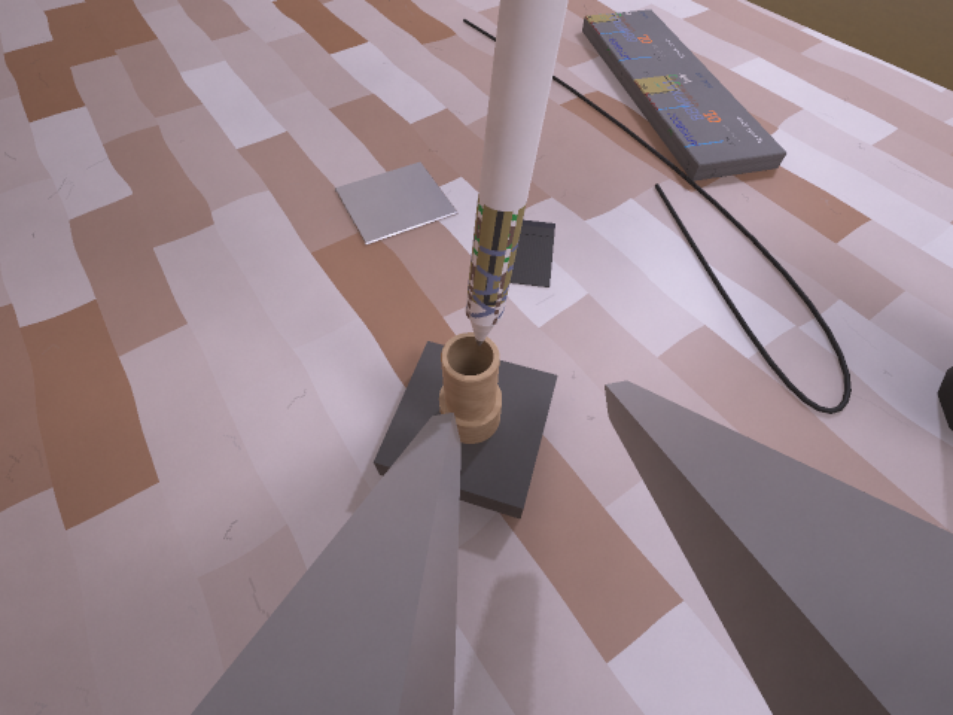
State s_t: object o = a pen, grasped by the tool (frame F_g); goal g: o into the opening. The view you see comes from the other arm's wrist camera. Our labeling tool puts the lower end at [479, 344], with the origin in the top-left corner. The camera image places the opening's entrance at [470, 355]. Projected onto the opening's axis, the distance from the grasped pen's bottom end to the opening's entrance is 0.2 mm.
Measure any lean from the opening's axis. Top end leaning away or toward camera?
away

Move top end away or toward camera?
toward

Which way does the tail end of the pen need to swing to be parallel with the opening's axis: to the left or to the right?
left

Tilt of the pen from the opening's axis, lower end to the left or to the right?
left

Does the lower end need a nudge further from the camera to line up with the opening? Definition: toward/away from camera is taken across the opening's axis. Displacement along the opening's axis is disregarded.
no

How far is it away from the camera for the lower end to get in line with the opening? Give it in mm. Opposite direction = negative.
-3.7

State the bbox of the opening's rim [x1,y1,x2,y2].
[446, 336, 493, 375]

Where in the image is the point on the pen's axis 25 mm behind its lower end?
[489, 282]

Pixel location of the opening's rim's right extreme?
[493, 355]

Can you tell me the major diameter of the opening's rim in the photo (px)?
47

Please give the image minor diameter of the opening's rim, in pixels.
39

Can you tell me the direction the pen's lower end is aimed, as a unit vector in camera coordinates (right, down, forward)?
[-0.10, 0.60, 0.79]

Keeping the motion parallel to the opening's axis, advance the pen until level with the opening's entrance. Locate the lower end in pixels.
[479, 345]
